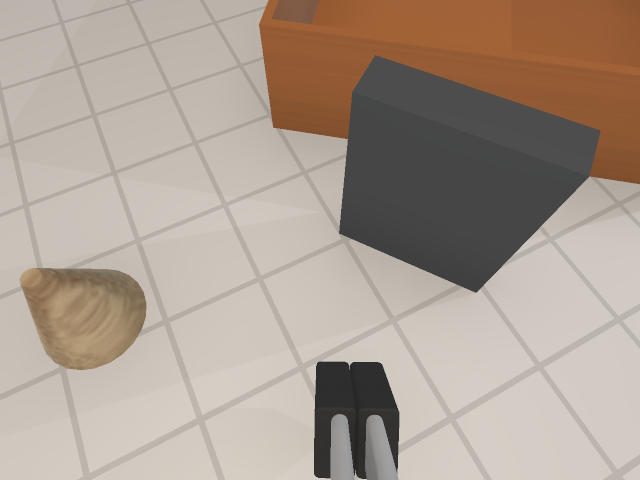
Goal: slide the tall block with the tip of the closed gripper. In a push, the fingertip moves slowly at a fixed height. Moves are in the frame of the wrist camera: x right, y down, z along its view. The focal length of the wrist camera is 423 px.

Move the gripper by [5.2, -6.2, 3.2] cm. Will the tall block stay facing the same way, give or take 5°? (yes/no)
no

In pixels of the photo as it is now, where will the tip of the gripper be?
[471, 211]

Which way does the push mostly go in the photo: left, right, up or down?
up

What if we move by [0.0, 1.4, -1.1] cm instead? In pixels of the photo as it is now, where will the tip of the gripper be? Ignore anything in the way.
[351, 447]
